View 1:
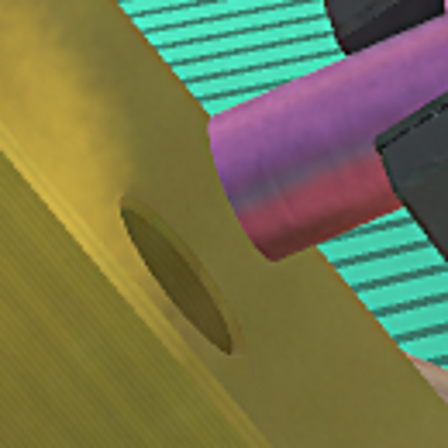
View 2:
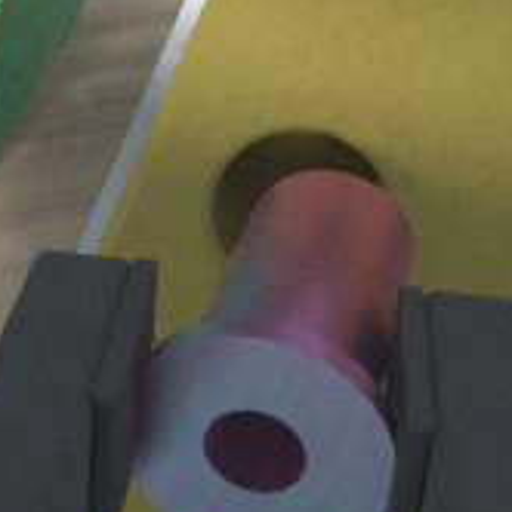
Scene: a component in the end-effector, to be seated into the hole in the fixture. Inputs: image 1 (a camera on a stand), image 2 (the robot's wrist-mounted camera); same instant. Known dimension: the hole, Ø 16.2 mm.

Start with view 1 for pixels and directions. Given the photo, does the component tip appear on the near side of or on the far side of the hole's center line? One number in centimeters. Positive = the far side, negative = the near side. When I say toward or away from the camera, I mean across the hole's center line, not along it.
0.2

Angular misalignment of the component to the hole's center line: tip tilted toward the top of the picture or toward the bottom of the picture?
Up
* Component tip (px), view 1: (245, 188)
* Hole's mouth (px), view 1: (183, 276)
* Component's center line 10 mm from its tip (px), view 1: (347, 144)
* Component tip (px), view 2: (331, 243)
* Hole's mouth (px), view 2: (300, 217)
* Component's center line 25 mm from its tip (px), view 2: (257, 443)
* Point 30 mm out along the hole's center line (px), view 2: (281, 385)
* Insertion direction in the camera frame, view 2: [0.03, -0.31, 0.95]
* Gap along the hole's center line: 0.9 cm
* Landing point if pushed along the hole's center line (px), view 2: (333, 203)
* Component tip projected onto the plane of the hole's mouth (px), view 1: (166, 248)
